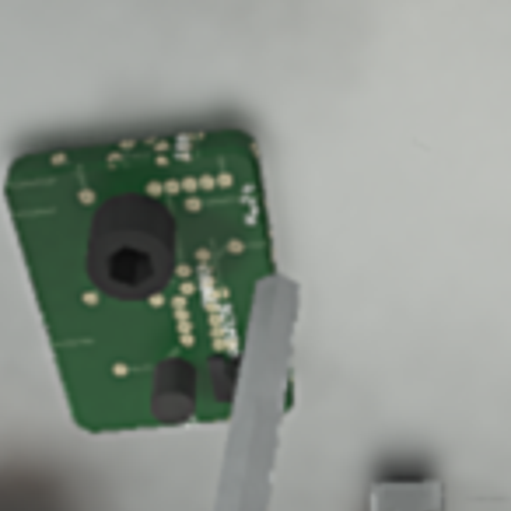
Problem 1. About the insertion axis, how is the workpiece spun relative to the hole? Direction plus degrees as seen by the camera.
CW 9.3°
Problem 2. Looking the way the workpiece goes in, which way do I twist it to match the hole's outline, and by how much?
Counterclockwise, 9.3°
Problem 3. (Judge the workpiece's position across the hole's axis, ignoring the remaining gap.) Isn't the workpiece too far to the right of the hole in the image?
Yes
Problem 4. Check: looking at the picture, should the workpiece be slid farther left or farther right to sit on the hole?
Farther left
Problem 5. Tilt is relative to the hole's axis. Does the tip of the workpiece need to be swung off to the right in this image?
No.
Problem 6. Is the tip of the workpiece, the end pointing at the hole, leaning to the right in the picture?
Yes
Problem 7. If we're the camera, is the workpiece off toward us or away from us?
toward us
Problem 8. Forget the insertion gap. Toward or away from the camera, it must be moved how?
Away from the camera
